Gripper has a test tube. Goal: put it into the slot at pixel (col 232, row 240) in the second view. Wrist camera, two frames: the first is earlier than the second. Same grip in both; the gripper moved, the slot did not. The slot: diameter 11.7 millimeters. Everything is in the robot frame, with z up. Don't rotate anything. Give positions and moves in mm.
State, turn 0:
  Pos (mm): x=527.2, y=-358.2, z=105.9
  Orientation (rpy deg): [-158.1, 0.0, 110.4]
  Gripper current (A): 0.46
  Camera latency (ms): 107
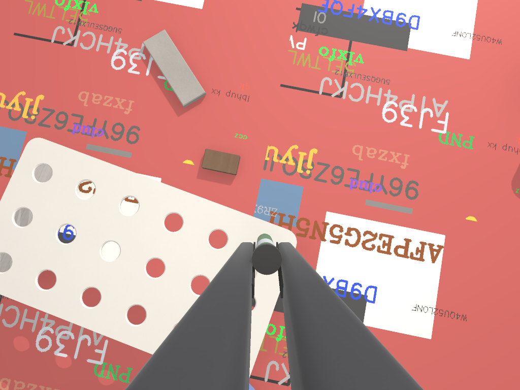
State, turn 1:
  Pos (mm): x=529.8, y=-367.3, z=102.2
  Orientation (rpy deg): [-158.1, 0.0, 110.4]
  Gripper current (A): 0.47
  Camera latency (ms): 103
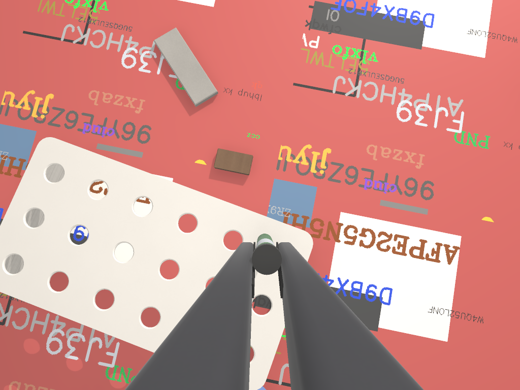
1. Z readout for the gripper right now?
102.2
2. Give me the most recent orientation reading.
[-158.1, 0.0, 110.4]
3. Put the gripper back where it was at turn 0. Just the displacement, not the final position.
x=-2.6, y=9.1, z=3.7
